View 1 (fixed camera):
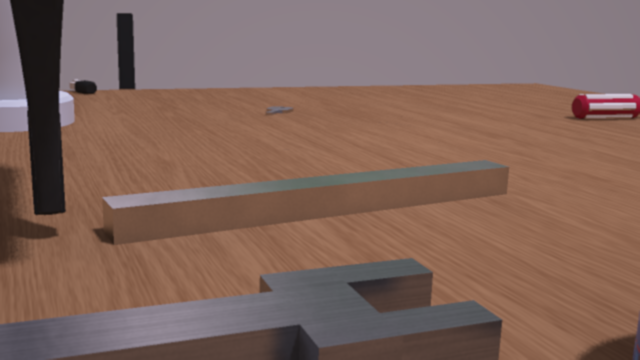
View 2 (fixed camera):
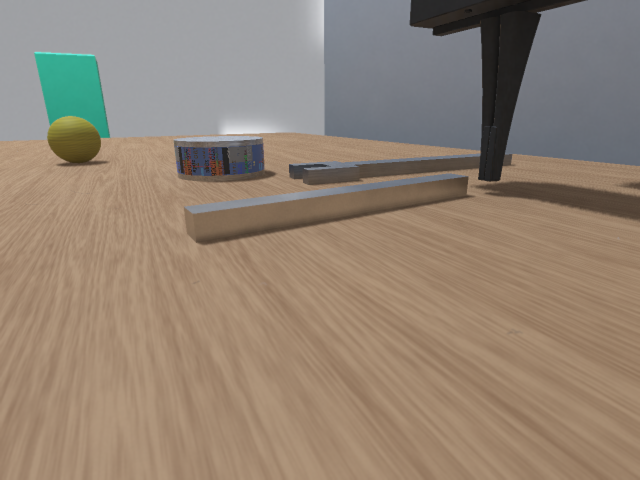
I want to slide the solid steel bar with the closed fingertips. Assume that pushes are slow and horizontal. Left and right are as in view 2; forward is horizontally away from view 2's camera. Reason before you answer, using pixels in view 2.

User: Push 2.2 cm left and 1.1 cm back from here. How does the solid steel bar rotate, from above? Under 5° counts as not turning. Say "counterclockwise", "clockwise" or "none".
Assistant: Center of mass: (351, 200)
Path: (488, 180) to (464, 182)
The line of the push goes through the center of mass.
That leaves almost no lever to turn it.
Answer: none
